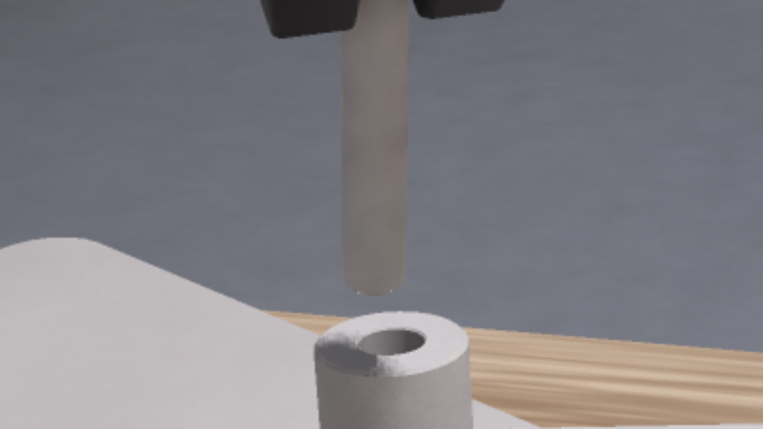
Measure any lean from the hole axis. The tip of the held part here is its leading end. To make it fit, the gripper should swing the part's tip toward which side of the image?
Right
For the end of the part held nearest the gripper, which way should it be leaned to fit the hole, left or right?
left
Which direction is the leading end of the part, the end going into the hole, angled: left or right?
left
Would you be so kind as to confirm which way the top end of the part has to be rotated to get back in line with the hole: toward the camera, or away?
Away
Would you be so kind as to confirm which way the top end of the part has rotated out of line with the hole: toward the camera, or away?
Toward
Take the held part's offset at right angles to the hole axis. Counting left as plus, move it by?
-1.3 mm
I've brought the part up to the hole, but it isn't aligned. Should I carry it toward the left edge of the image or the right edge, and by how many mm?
The right edge, 1.3 mm
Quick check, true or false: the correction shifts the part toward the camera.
False
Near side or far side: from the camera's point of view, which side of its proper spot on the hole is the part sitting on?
Near side
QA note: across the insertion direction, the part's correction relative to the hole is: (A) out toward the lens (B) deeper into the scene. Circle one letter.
B
